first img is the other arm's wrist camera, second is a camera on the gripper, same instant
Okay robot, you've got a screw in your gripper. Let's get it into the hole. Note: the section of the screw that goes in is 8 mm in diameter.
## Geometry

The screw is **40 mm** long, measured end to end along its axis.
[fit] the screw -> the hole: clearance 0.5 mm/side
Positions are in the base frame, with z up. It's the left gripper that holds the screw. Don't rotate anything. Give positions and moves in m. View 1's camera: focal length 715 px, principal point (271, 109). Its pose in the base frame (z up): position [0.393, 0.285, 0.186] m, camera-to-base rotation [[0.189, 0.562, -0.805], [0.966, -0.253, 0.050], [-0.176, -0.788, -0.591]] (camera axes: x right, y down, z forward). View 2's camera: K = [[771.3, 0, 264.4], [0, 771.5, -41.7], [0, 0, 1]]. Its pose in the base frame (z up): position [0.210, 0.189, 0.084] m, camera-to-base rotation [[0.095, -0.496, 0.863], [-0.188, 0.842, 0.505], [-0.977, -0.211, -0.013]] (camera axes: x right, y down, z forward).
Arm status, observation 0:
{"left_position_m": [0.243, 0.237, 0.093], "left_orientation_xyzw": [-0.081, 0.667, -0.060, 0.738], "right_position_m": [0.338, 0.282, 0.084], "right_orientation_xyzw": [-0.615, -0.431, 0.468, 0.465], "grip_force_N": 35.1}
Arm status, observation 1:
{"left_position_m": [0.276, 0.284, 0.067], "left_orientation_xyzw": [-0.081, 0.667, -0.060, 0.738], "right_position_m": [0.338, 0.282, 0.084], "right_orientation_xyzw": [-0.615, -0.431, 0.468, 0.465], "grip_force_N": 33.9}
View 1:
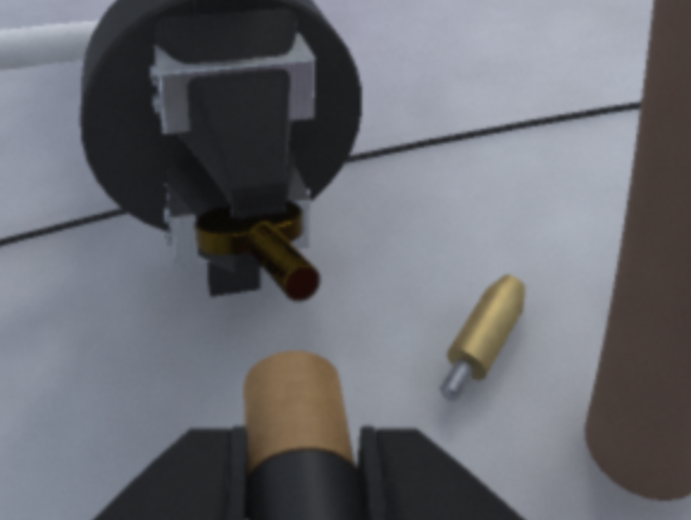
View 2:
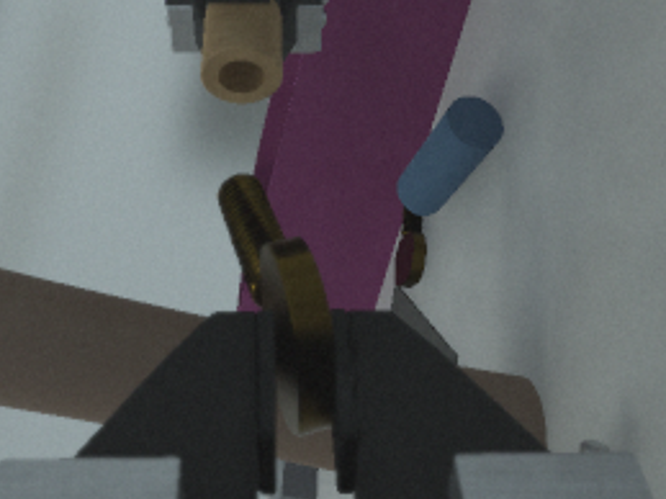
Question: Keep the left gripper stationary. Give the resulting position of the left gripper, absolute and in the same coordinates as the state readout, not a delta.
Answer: [0.276, 0.284, 0.067]
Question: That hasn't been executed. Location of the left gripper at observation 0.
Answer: [0.243, 0.237, 0.093]
